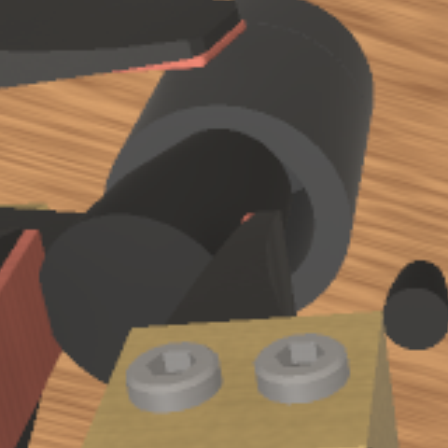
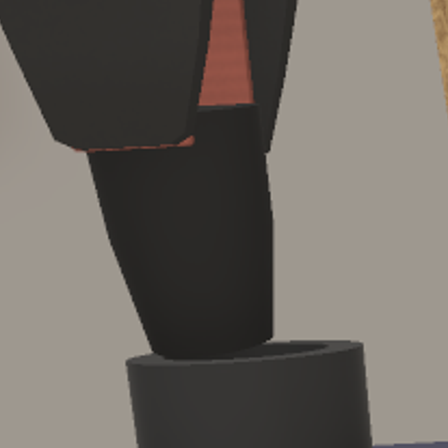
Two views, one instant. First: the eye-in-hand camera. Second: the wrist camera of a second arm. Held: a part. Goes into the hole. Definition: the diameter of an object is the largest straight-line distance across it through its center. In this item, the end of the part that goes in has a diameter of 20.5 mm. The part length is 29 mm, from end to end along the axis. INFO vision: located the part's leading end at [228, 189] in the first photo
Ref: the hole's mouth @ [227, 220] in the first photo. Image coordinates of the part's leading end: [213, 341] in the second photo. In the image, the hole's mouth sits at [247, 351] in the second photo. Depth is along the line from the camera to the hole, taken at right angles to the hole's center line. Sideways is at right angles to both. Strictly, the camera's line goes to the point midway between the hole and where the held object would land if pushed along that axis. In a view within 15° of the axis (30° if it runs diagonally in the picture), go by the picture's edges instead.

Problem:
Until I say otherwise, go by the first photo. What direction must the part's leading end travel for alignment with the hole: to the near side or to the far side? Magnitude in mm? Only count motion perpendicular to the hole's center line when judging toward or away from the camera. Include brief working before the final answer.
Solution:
The first photo: leading end at [228, 189], hole at [227, 220]
The second photo: leading end at [213, 341], hole at [247, 351]
Let g be the gap along the axis, d the offset away from the first photo's camera, and s the offset to the right in the first photo
s ≈ -1.2 mm
In the first photo it looks -3.6 mm out along the axis: 0.46 g + 0.89 d + 0.01 s = -3.6
In the second photo it looks 1.6 mm out along the axis: 1.0 g - 0.06 d + 0.05 s = 1.6
Solving: g = 1.4 mm, d = -4.7 mm
So: Far side, 4.7 mm
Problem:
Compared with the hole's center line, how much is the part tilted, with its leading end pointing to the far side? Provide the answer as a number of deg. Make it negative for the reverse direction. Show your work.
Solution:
Leading end at [228, 189]
20 mm back along its center line: [171, 265]
If it were straight, that would be at [200, 265]
The difference has a component of 11.0 px to the far side
At about 7.99 px/mm, that's 11.0 / 7.99 = 1.4 mm
Its tail end leans asin(1.4 / 20) = 4° that way, so its leading end points to the near side
So: -4
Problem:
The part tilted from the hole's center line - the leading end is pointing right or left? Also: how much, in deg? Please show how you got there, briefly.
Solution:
Leading end at [228, 189]
20 mm back along its center line: [171, 265]
If it were straight, that would be at [200, 265]
The difference has a component of 27.6 px left
At about 9.38 px/mm, that's 27.6 / 9.38 = 2.9 mm
Its tail end leans asin(2.9 / 20) = 8° that way, so its leading end points right
So: Right, 8°
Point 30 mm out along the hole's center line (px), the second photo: [220, 116]
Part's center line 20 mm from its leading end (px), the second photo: [185, 188]
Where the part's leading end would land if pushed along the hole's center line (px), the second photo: [215, 352]
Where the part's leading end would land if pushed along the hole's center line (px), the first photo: [230, 184]
